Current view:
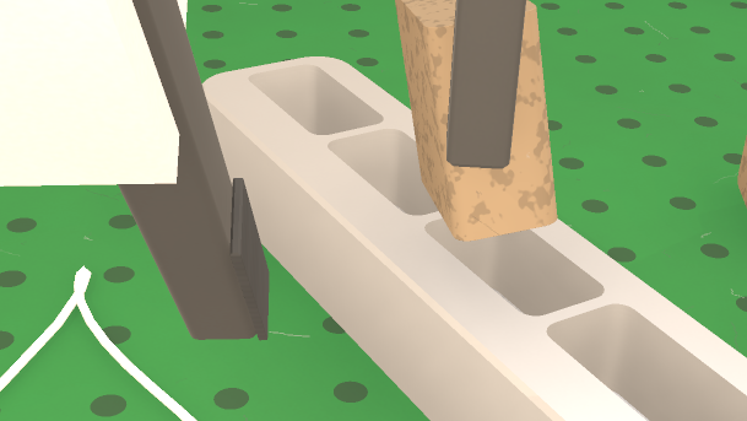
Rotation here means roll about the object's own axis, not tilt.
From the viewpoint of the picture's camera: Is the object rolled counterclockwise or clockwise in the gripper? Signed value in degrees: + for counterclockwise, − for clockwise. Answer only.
13
